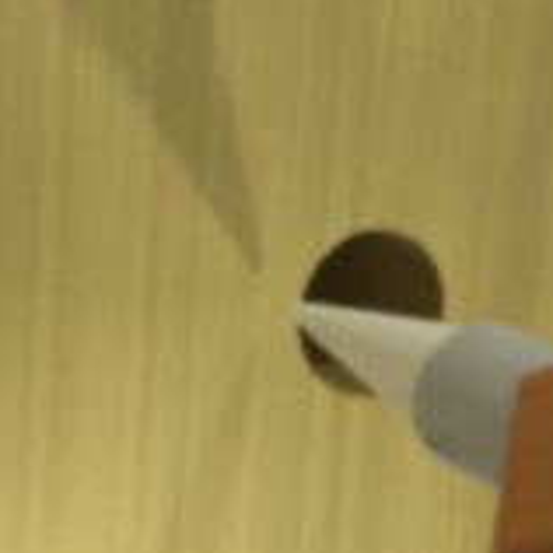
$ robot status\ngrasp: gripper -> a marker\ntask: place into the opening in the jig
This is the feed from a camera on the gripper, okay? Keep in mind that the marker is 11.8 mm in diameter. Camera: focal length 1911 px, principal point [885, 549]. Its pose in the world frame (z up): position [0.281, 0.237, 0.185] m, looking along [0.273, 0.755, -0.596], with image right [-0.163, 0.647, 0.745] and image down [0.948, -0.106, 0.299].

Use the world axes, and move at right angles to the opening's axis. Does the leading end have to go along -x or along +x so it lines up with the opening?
+x
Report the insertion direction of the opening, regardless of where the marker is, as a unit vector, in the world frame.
[0.00, 0.00, -1.00]
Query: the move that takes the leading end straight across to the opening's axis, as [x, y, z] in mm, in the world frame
[1.4, 10.7, 0.0]
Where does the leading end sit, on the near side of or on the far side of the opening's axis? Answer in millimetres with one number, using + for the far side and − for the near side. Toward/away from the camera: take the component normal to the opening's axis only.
-11
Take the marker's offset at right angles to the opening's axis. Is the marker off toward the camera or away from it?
toward
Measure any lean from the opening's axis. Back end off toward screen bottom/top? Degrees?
Toward screen bottom, 2°
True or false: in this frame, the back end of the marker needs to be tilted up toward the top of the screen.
True
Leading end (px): [293, 309]
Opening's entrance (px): [373, 314]
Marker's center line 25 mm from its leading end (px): [467, 390]
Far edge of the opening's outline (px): [438, 339]
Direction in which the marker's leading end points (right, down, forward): [-0.73, -0.33, 0.60]
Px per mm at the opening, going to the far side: 9.1
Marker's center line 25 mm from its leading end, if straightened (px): [471, 380]
